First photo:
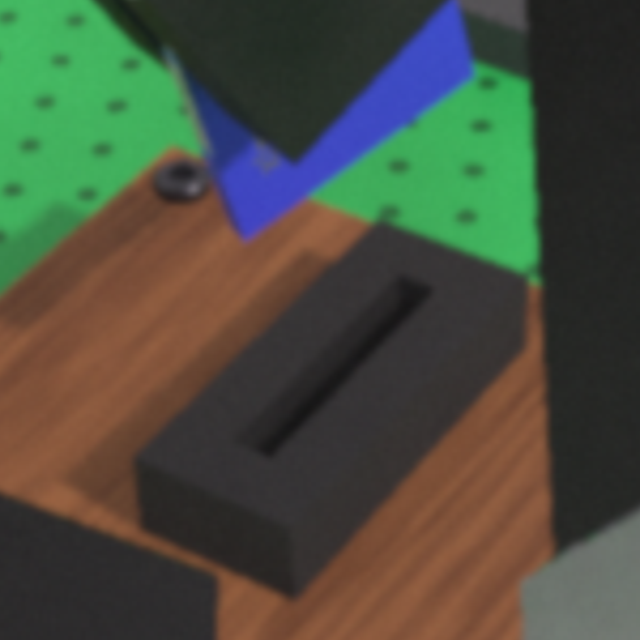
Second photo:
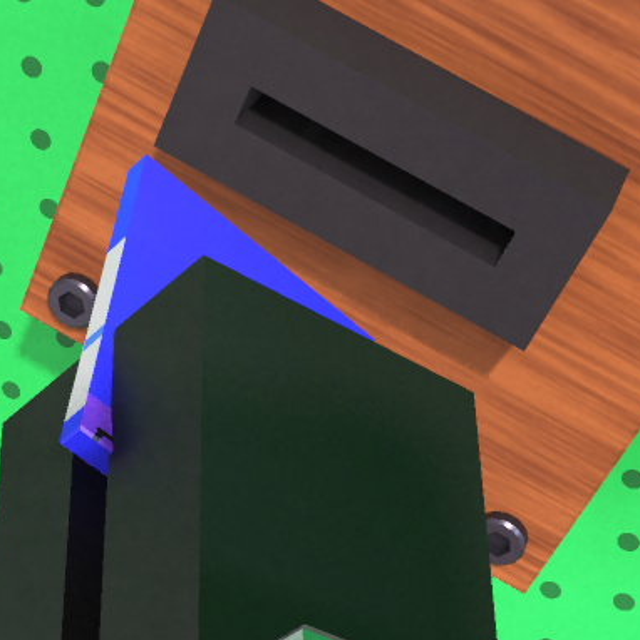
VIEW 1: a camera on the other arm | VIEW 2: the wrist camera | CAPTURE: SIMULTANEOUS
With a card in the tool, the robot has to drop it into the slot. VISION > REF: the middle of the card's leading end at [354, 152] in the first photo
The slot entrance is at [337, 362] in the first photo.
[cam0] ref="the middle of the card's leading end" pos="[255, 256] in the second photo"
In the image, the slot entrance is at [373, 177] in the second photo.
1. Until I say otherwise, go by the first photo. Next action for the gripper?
Swing the card's rear end 10° right and 13° away from the camera, pivoting on its leading end. Roll it 22° counterclockwise, as seen from its rear end. Shift the card 2.1 mm left and 3.3 mm toward the camera. Then guide it straight in.
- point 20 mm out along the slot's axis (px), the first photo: [329, 176]
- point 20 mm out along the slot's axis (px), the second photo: [299, 279]
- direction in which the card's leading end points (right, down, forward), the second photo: [0.09, -0.65, 0.76]
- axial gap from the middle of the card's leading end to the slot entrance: 19.9 mm
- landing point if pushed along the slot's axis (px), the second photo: [333, 156]
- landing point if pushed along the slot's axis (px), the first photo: [360, 337]
